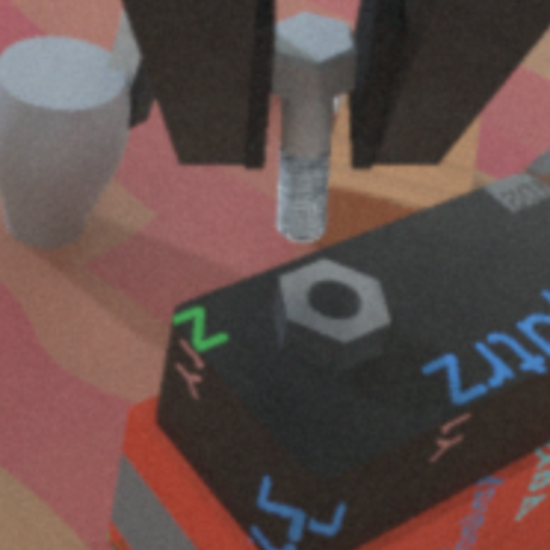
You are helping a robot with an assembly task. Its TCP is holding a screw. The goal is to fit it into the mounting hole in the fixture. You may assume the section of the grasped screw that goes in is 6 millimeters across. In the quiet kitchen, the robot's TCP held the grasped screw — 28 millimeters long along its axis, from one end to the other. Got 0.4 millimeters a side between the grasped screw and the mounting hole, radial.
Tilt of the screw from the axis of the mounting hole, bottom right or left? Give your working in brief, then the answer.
Bottom at (301, 226)
20 mm back along its center line: (308, 93)
If it were straight, that would be at (333, 89)
The difference has a component of 23.2 px left
At about 9.05 px/mm, that's 23.2 / 9.05 = 2.6 mm
Its back end leans asin(2.6 / 20) = 7° that way, so its bottom points right
Answer: right
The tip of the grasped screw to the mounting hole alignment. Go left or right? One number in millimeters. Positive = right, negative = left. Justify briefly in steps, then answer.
Bottom at (301, 226), mounting hole at (334, 299)
Gap along the axis ≈ 7.0 mm
Pushed straight in, it lands at (290, 269)
Its miss has a component of 49.6 px left
Scale that way ≈ 8.33 px/mm
Offset = 49.6 / 8.33 = 6.0 mm
Answer: 6.0
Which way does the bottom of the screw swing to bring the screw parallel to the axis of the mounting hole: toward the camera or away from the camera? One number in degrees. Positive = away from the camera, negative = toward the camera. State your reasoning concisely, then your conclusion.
Bottom at (301, 226)
20 mm back along its center line: (308, 93)
If it were straight, that would be at (333, 89)
The difference has a component of 8.6 px toward the camera
At about 4.96 px/mm, that's 8.6 / 4.96 = 1.7 mm
Its back end leans asin(1.7 / 20) = 5° that way, so its bottom points away from the camera
Answer: -5
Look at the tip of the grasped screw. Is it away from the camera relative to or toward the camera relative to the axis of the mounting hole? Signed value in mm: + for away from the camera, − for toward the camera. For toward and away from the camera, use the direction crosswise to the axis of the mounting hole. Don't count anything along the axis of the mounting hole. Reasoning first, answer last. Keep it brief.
Bottom at (301, 226), mounting hole at (334, 299)
Gap along the axis ≈ 7.0 mm
Pushed straight in, it lands at (290, 269)
Its miss has a component of 17.6 px away from the camera
Scale that way ≈ 5.47 px/mm
Offset = 17.6 / 5.47 = 3.2 mm
Answer: 3.2
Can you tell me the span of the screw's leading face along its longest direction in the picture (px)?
49
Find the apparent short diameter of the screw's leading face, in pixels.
33
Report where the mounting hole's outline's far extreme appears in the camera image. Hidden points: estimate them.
(338, 281)
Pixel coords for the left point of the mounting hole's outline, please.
(306, 292)
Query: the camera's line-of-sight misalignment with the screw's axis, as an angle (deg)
47
